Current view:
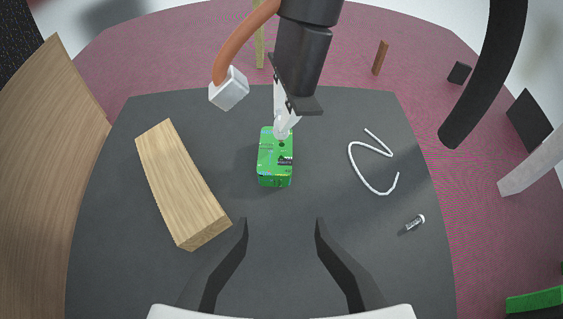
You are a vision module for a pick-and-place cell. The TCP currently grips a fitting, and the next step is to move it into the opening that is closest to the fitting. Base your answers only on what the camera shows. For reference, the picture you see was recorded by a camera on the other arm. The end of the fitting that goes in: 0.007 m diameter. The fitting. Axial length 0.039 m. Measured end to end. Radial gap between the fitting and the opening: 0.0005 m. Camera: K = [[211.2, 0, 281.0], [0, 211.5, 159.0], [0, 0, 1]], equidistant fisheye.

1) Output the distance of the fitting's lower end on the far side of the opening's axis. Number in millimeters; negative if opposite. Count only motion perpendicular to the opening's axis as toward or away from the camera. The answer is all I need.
-0.9

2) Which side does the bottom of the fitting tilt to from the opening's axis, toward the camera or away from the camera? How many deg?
Unclear from this view: somewhere between 22.0 degrees toward and 9.0 degrees away. I'd look again from closer, or from another side.

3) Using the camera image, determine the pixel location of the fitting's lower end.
(280, 140)

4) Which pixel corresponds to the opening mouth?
(281, 144)

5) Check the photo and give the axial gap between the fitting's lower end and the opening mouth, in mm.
10.6

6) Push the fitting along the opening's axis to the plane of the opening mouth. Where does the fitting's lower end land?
(280, 145)
